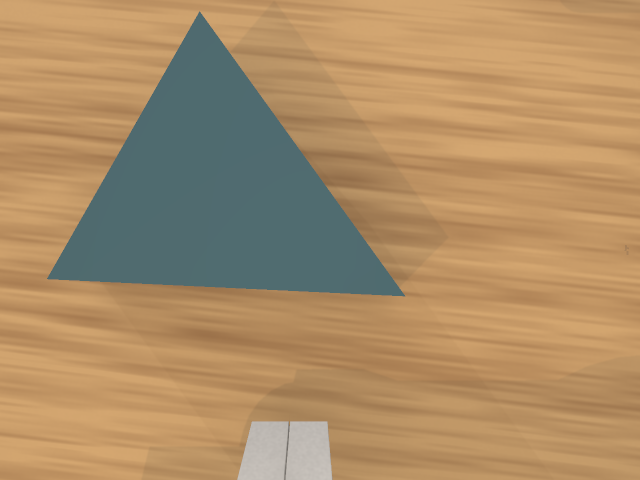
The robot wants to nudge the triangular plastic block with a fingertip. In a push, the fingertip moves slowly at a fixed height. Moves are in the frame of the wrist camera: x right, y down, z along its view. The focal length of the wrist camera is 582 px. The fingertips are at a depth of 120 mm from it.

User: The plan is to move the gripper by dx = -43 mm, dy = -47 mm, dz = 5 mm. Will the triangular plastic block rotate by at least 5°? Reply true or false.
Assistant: true
